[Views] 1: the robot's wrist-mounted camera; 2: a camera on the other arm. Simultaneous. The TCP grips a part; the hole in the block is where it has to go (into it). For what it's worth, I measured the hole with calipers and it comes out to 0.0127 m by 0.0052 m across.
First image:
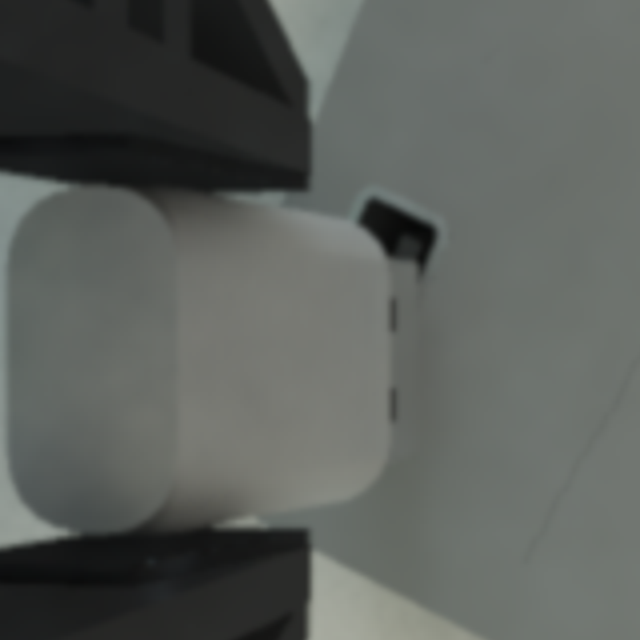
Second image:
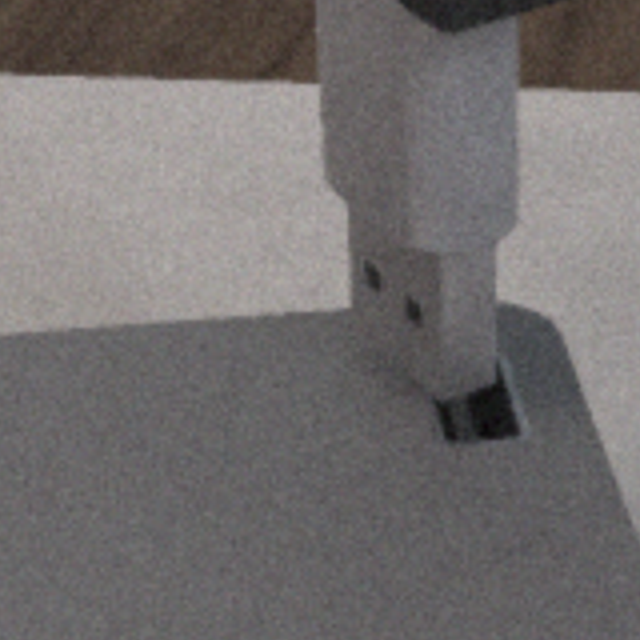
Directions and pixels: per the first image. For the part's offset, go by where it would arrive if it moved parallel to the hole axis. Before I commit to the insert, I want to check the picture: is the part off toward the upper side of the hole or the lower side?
It's off toward the lower side in the picture.
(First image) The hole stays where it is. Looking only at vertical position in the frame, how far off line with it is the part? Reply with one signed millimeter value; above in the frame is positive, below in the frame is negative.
-3.6 mm
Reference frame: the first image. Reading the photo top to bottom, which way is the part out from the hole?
Toward the bottom
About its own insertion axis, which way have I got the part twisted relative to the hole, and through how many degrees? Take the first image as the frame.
Counterclockwise, through 25.4 degrees.
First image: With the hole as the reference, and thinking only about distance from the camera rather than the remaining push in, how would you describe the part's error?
Closer to the camera than the target
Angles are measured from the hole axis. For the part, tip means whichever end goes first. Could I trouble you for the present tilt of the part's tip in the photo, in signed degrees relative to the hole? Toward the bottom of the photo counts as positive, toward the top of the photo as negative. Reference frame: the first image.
+4.8°
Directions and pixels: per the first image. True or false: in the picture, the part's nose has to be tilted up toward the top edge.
True
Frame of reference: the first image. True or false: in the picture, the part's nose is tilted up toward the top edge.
False
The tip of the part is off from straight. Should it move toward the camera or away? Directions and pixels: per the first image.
toward
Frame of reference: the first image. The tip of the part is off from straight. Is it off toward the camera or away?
away
